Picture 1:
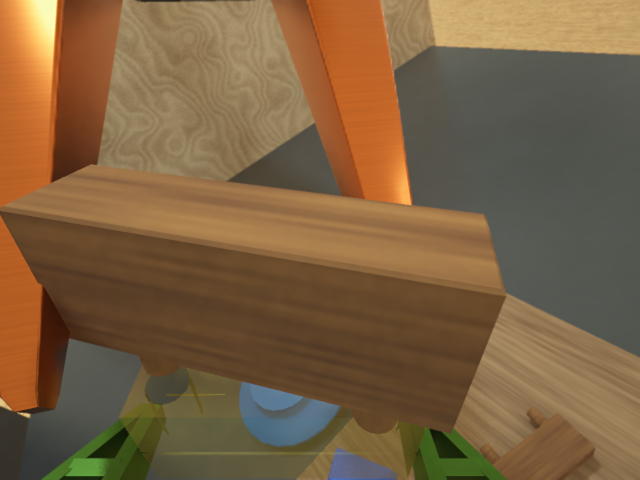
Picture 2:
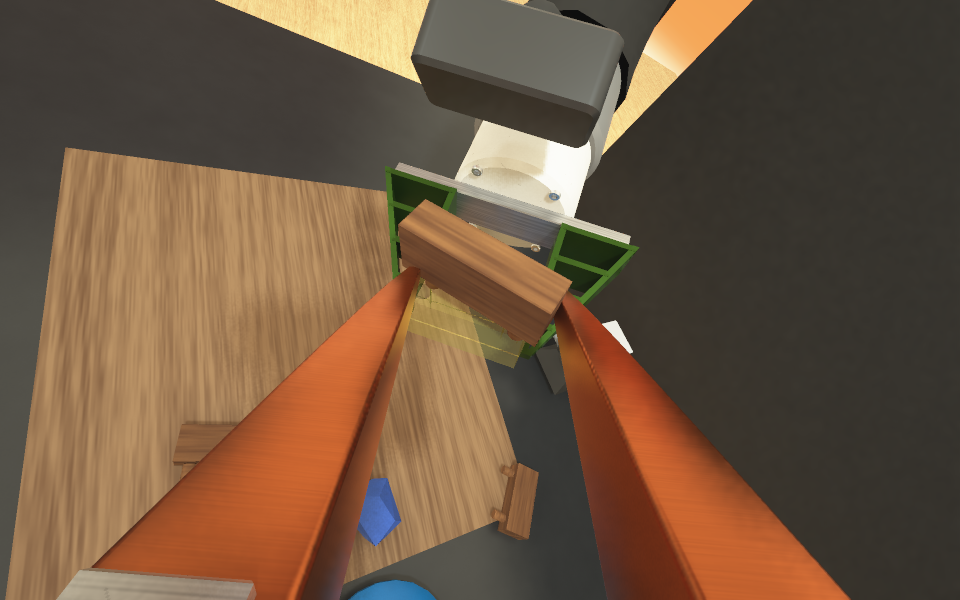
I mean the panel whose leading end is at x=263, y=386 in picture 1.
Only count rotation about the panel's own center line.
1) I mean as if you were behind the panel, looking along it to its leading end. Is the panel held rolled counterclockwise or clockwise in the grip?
Clockwise
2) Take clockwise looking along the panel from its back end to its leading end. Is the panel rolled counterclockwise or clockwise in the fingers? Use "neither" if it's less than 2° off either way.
Clockwise
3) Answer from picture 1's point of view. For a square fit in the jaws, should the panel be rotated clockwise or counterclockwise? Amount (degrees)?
29° counterclockwise
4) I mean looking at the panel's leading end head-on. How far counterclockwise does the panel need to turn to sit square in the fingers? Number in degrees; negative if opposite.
-29
